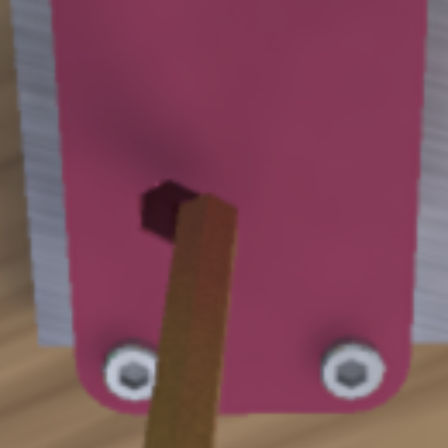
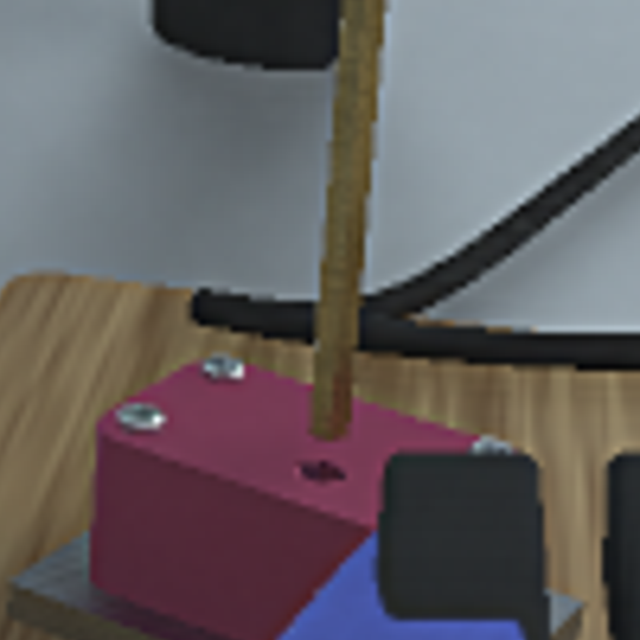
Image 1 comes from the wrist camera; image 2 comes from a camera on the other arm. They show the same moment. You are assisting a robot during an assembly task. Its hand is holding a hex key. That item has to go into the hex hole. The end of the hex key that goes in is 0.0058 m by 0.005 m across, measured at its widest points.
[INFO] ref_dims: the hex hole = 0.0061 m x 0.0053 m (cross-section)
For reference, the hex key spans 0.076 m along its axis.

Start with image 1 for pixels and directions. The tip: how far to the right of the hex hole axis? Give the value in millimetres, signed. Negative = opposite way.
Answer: 3.4
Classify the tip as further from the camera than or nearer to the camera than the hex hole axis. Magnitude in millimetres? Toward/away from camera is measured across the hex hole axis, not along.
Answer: nearer, 1.4 mm
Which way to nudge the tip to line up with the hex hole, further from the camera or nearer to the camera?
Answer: further
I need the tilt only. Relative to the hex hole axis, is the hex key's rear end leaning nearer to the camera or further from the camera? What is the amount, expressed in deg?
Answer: 0°
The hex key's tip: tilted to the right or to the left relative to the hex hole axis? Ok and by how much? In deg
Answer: right, 3°
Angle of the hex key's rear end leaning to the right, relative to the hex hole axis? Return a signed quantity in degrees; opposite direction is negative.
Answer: -3
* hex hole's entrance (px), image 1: (169,212)
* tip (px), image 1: (208,220)
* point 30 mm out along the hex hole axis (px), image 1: (159,399)
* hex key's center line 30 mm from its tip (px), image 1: (183,412)
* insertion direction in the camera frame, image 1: [0.01, -0.66, 0.75]
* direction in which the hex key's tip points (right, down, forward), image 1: [0.06, -0.66, 0.75]
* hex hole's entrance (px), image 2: (320,471)
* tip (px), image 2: (328,432)
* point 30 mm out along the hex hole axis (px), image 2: (343,246)
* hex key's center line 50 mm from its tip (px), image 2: (359,53)
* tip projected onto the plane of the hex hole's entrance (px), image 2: (326,458)
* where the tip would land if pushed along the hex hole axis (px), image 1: (209,199)
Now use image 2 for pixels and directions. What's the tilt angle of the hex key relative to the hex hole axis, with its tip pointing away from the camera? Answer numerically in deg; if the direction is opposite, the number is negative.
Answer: 3
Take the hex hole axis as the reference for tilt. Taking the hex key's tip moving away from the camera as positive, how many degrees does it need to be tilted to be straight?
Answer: -3°
